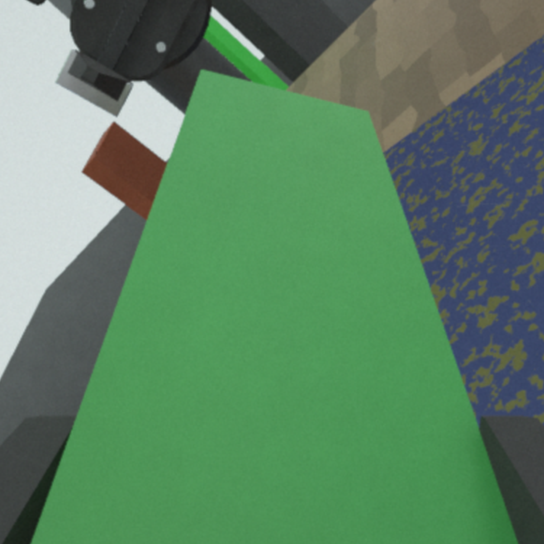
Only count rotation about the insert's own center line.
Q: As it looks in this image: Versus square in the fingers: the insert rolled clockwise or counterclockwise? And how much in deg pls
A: clockwise, 14°
